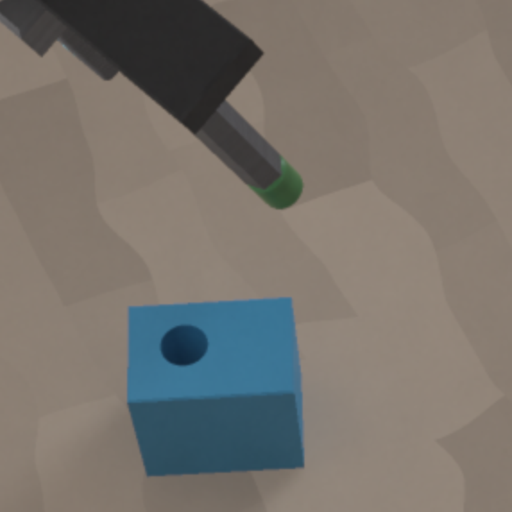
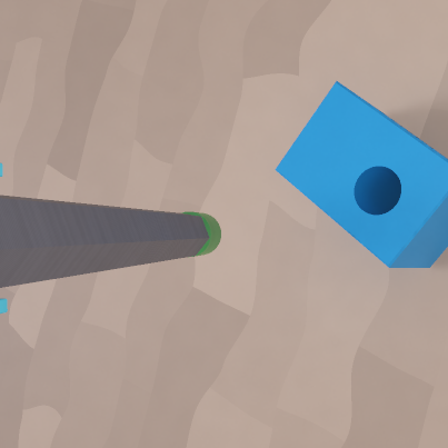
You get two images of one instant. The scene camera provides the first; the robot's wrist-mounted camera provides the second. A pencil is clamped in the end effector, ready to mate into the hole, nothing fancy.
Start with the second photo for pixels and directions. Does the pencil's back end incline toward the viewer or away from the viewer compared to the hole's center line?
toward
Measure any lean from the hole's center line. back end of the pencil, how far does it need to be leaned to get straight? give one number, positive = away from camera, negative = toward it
+22.0°
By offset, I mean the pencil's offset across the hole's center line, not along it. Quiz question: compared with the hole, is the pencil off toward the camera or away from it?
Away from it
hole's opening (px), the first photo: (184, 345)
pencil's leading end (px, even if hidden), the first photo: (284, 190)
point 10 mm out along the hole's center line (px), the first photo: (179, 321)
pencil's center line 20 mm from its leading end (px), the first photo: (249, 155)
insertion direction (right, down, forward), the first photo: [0.07, 0.46, 0.88]
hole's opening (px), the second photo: (377, 190)
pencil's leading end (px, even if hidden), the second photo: (201, 234)
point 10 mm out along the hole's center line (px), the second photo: (360, 185)
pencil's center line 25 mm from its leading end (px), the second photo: (169, 234)
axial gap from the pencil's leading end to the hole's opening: 11.6 mm
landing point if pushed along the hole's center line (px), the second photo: (229, 236)
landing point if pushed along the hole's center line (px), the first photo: (288, 220)
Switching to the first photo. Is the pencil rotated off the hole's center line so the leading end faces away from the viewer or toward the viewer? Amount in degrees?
away, 9.2°
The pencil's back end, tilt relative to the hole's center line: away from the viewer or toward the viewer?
toward
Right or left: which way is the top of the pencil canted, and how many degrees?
Left, 20.1 degrees
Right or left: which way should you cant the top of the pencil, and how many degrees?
Right, 20.1 degrees
